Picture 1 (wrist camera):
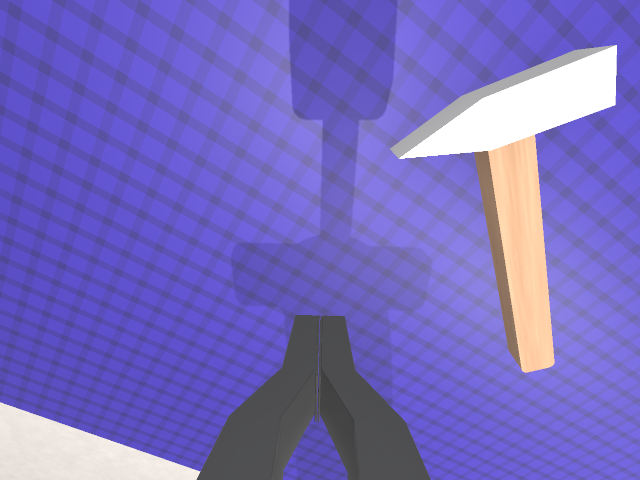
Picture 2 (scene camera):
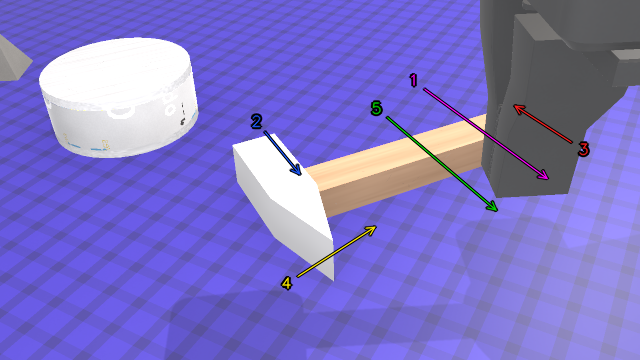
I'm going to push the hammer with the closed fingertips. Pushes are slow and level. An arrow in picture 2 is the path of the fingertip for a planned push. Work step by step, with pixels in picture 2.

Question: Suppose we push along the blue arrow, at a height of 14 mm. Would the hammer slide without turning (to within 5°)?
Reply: Center of mass: [301, 189]
Path: [265, 132] to [299, 173]
Looking along the push, its line passes 3 mm left of the center of mass.
That leaves almost no lever to turn it.
Answer: Yes.
